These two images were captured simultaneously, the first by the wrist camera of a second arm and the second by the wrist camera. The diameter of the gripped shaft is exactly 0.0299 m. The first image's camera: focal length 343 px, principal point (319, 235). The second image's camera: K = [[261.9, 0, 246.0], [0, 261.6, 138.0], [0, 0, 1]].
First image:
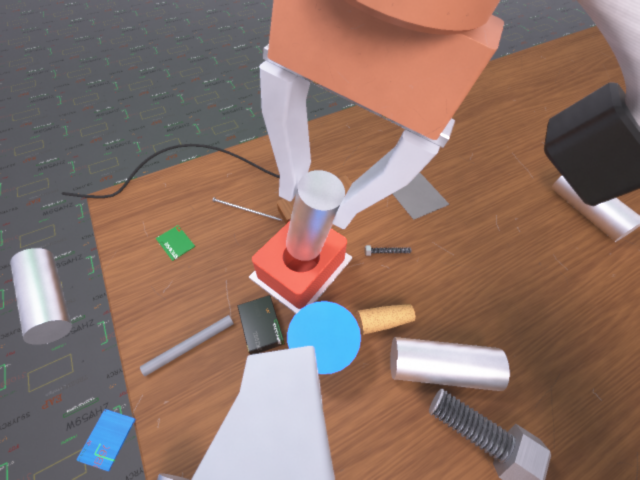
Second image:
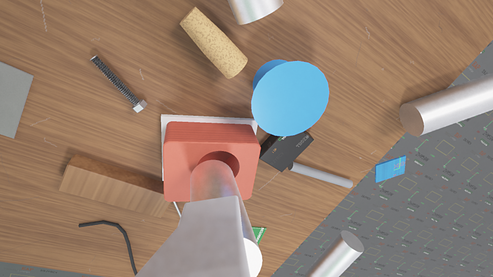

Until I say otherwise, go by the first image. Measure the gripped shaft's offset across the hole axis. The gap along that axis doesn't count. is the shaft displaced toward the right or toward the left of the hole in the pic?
toward the right
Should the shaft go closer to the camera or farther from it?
Closer
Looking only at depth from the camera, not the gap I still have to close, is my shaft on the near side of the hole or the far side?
It's on the far side.
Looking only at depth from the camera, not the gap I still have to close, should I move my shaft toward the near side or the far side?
Toward the near side.
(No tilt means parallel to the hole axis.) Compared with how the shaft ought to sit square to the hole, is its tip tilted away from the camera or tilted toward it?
Away from the camera
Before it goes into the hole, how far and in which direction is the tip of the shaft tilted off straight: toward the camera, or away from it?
8° away from the camera
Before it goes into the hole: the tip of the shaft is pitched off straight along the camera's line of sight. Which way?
Away from the lens
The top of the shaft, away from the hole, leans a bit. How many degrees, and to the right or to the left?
9° to the right
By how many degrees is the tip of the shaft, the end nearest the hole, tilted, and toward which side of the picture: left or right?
9° to the left
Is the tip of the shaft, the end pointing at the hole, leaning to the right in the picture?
No
